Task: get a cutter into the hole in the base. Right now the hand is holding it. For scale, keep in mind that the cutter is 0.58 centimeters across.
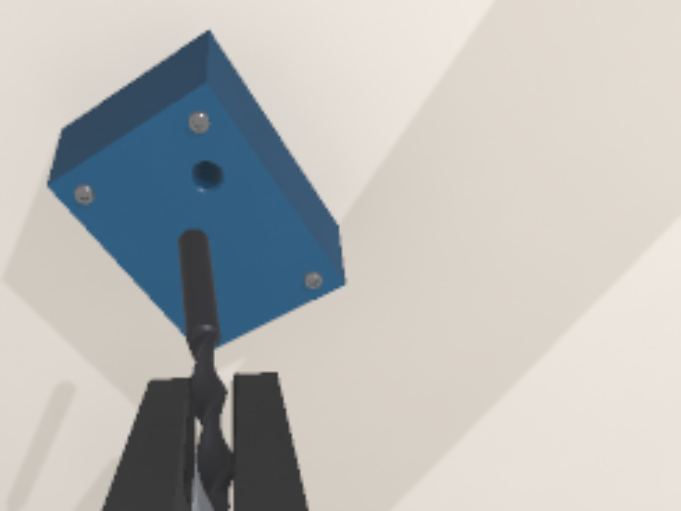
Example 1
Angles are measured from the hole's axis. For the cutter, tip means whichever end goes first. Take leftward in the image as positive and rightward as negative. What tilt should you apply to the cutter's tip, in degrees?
-5°
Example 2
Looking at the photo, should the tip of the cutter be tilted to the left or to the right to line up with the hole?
To the right.
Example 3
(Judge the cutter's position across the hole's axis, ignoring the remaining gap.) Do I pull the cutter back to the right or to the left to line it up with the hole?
right
